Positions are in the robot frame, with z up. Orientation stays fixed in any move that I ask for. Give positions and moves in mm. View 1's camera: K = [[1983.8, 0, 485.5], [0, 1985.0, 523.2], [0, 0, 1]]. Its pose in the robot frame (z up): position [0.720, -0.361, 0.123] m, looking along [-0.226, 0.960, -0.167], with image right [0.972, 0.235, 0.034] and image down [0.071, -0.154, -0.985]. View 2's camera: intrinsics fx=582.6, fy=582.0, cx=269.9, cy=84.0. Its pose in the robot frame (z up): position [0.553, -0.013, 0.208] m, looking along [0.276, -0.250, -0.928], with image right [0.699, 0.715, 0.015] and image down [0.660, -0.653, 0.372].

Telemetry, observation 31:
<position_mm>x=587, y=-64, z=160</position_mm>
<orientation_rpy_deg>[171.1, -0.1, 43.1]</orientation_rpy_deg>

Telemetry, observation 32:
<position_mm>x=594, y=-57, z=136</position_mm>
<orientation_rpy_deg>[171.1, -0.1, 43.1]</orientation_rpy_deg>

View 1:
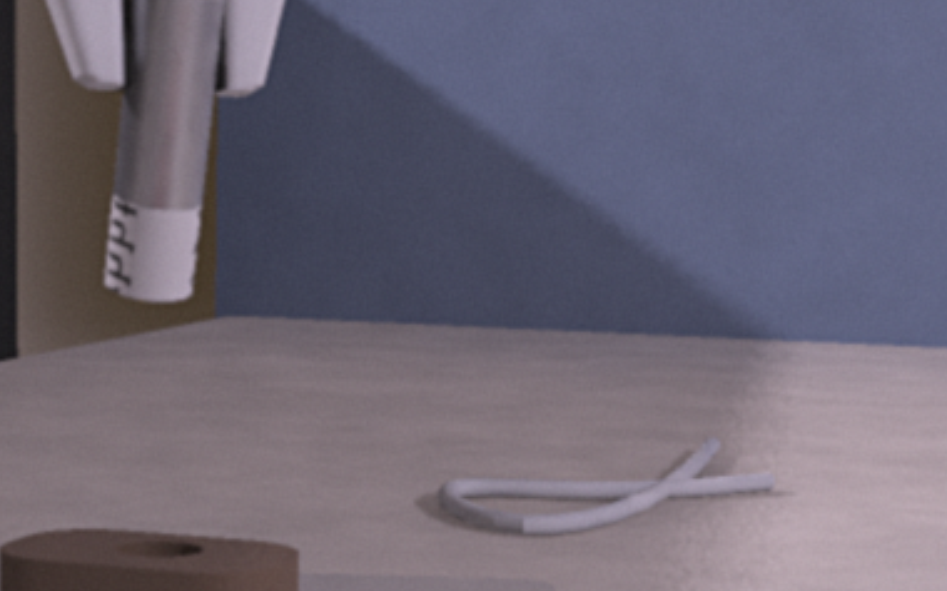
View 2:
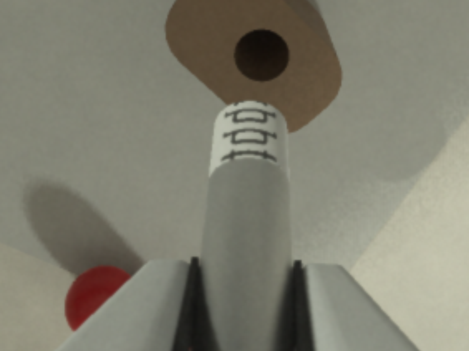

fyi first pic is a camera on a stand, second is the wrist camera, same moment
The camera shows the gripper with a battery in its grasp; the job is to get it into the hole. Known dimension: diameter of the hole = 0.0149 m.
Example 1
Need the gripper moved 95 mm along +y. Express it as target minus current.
x=0, y=95, z=0
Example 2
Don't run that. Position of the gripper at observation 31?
x=587, y=-64, z=160
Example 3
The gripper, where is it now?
x=594, y=-57, z=136
